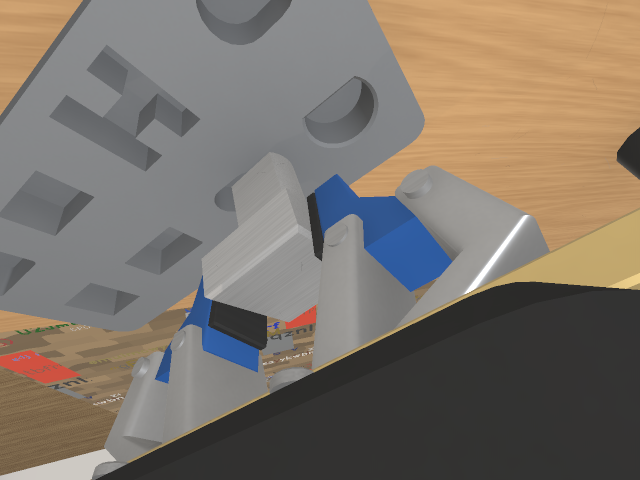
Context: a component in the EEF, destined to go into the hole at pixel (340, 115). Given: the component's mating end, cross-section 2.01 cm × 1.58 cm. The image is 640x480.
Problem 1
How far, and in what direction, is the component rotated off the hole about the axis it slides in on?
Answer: 2 degrees counterclockwise
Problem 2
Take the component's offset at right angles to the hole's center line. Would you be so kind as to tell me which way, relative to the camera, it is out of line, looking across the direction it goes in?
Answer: Away from the camera
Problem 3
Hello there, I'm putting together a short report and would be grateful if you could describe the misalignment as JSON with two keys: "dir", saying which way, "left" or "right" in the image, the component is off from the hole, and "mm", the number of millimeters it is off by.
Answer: {"dir": "left", "mm": 28.1}
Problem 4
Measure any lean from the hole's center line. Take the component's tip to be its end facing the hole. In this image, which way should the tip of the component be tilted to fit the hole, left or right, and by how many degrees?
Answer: Right, 3 degrees
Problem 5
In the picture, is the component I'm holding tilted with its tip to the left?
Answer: Yes
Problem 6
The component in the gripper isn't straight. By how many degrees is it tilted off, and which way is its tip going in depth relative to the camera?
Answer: 2°, tip away from the camera
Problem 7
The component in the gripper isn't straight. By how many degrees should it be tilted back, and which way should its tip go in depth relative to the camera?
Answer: 2°, tip toward the camera
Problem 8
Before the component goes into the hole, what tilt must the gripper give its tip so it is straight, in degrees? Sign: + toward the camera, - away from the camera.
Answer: +2°
